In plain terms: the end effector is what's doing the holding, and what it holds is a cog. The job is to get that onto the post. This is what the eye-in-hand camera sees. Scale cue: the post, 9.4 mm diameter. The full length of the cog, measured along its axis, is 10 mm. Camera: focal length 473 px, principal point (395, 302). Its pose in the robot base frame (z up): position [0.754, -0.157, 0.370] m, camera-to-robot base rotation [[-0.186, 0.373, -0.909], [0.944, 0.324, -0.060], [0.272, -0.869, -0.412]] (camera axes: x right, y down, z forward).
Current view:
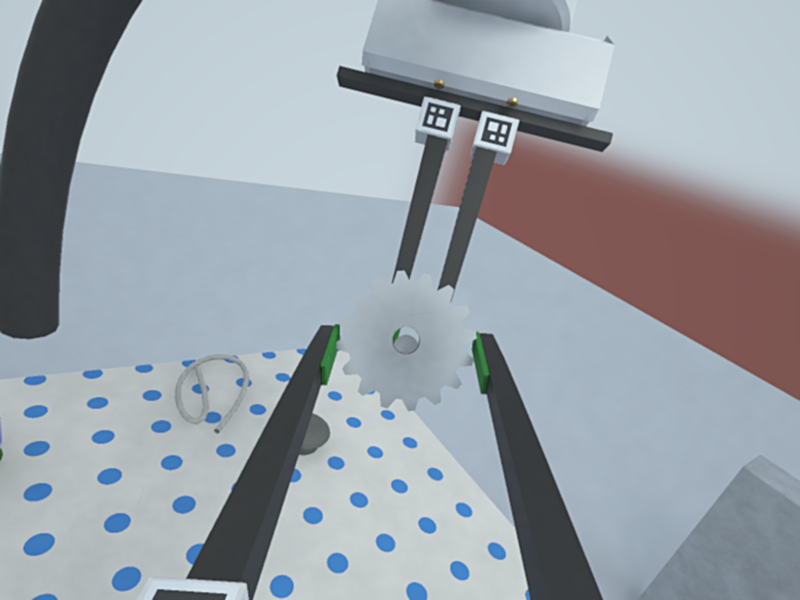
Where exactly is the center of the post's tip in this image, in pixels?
(406, 347)
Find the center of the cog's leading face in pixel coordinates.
(406, 339)
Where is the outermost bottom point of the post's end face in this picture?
(406, 359)
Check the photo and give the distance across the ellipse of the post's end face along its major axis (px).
25 px
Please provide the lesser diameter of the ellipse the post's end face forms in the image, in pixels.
24 px
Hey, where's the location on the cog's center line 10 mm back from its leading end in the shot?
(406, 340)
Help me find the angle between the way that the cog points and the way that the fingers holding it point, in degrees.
28°
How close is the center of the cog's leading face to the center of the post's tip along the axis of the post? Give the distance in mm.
Unclear from nearly end-on: about 0 to 9 mm. A side view would help.
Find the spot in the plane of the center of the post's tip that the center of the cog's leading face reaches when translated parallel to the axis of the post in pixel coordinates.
(406, 340)
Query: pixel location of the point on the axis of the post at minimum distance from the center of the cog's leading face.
(406, 346)
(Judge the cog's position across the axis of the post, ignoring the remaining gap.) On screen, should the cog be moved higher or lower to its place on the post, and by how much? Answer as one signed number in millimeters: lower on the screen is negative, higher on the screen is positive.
-2.6 mm
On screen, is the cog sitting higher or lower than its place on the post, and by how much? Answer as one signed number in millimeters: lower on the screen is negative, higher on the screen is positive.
+2.6 mm
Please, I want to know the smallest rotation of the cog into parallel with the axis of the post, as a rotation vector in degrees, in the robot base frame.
[0, -3, -1]
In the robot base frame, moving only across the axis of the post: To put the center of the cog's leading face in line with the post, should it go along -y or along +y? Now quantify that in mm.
+y, 0.8 mm
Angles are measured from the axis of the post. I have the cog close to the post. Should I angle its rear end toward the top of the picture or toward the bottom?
Top
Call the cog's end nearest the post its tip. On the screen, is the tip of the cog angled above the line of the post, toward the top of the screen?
Yes
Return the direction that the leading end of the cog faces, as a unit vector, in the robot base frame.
[-0.89, -0.01, -0.46]
